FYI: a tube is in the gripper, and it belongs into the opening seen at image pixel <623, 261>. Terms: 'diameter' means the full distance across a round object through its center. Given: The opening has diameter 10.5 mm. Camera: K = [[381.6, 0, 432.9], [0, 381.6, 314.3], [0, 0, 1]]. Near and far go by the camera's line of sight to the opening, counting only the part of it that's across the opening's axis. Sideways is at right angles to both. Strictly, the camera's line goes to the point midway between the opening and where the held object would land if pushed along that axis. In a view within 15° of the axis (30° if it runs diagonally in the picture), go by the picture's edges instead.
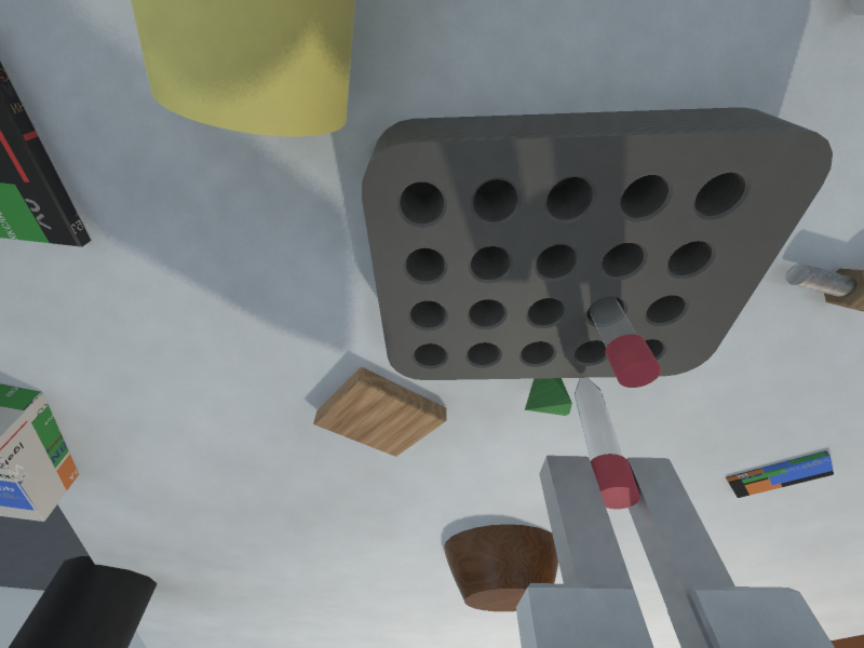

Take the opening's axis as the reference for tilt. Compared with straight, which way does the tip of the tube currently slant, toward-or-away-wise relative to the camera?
Away from the camera
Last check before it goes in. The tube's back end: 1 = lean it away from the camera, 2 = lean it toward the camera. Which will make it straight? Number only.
1
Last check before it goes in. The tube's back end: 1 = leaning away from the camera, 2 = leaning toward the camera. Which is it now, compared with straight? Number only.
2
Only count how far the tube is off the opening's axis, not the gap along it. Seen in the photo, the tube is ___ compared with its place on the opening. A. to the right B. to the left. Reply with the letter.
B
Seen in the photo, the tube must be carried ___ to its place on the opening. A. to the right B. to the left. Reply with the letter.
A
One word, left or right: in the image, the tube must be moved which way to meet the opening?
right
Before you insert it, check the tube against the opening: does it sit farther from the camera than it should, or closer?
Farther
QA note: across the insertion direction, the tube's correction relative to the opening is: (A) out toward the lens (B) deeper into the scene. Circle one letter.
A
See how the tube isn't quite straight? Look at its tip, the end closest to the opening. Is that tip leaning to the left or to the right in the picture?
Right
